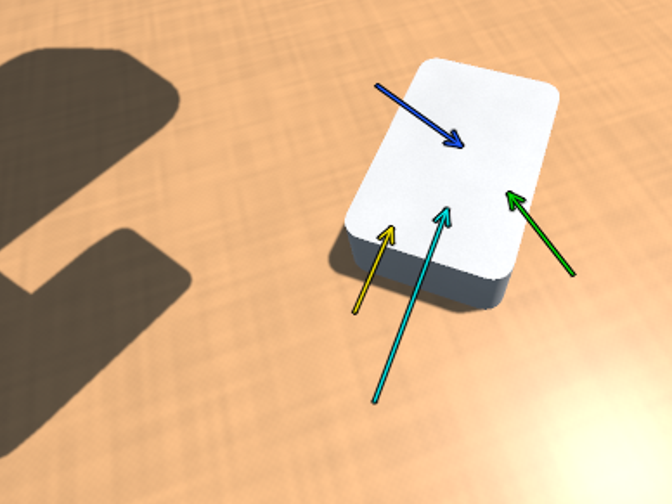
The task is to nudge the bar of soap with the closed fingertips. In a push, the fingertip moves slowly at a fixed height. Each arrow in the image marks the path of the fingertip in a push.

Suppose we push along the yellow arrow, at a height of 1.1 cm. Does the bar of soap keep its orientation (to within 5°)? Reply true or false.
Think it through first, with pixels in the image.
The push goes from [354, 312] to [391, 227].
In the image, it goes mostly up.
The center of mass is at [458, 173].
The push's line passes left of the center of mass.
Pushing up, left of the center of mass, turns it clockwise.
Answer: false
